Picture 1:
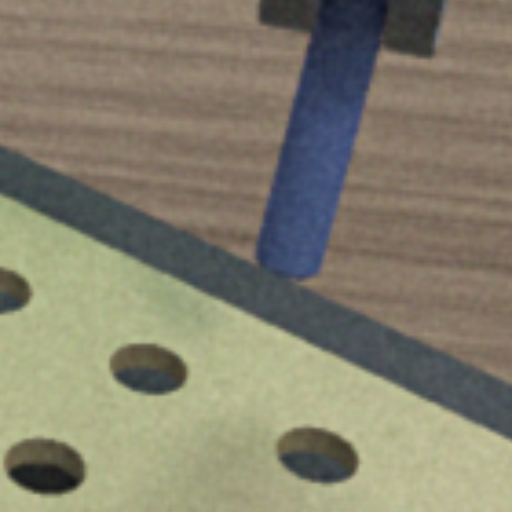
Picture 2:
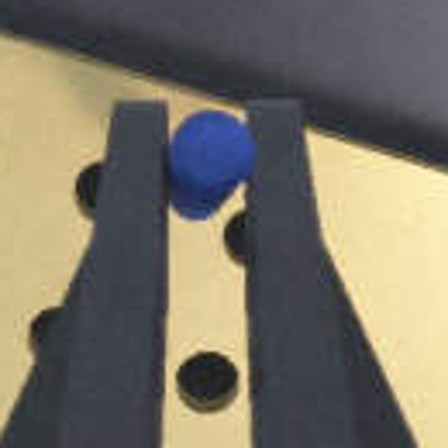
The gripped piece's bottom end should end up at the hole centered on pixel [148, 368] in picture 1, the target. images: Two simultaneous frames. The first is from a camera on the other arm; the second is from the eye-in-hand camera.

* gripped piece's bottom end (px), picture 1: [284, 272]
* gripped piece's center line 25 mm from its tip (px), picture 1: [348, 27]
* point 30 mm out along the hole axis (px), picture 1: [189, 127]
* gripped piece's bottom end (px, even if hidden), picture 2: [195, 191]
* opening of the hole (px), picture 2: [105, 192]
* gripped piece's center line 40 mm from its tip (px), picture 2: [208, 160]
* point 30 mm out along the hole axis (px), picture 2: [85, 301]
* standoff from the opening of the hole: 12.6 mm
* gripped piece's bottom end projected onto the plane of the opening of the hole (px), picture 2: [195, 154]
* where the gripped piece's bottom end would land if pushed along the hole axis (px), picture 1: [263, 369]

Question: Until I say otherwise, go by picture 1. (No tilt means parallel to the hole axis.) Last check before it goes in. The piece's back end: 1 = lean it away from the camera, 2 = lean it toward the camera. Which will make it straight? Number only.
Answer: 2

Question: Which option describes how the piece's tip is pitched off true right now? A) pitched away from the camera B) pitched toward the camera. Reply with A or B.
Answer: B

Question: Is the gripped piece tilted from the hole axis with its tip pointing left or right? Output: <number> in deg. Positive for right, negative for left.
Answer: -3

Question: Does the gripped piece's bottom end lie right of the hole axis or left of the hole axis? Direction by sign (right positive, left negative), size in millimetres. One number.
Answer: 11.2

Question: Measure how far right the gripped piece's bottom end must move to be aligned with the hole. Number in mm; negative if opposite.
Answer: -11.2
